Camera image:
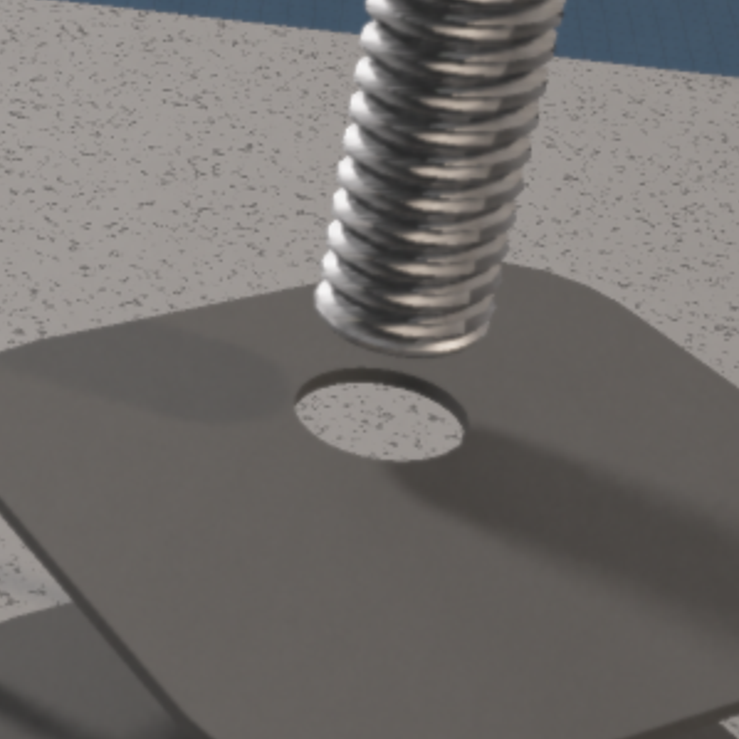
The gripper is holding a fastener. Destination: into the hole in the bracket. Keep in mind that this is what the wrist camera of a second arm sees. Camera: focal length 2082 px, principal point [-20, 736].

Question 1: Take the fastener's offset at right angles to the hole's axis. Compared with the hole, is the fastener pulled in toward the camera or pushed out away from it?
Pulled in
